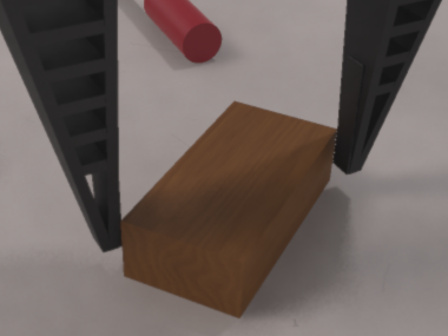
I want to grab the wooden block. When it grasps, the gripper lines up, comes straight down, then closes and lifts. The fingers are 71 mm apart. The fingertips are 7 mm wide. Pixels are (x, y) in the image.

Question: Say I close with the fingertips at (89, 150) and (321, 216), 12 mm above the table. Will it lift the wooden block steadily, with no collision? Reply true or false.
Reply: true
